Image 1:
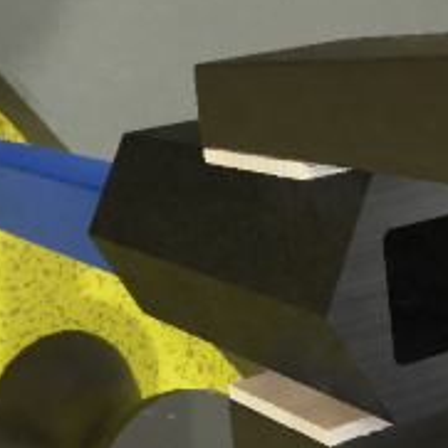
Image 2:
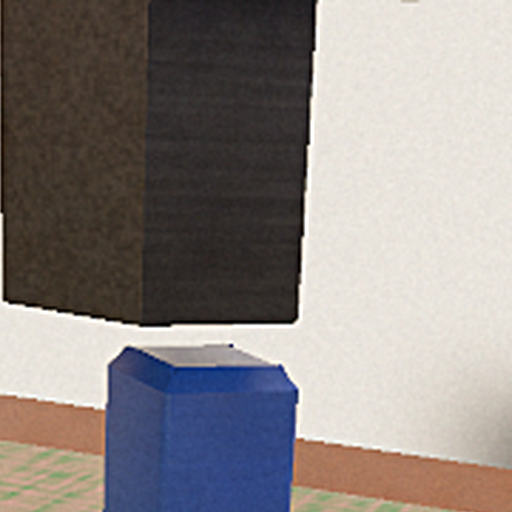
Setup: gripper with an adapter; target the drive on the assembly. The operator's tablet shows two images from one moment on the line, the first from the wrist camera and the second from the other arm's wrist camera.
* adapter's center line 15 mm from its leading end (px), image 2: (163,113)
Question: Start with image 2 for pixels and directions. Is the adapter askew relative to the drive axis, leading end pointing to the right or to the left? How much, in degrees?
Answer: 0.7 degrees right
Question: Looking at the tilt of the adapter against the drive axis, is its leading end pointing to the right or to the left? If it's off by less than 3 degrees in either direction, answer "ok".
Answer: ok
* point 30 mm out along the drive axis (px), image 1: (341,282)
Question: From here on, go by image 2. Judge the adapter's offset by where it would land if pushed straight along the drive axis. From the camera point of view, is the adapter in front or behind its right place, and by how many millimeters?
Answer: Behind, 2.6 mm
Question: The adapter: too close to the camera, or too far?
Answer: Too far
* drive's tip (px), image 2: (203,355)
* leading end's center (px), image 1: (176,213)
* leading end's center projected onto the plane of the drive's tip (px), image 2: (156,346)
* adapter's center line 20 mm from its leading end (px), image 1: (279,241)
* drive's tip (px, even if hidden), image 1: (177,234)
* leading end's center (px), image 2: (158,300)
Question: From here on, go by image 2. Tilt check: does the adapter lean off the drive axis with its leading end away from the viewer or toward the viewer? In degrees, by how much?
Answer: 0.3 degrees away
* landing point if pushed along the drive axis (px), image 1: (159,208)
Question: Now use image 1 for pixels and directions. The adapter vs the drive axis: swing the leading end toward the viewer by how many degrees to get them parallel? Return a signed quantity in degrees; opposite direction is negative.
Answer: 0.7
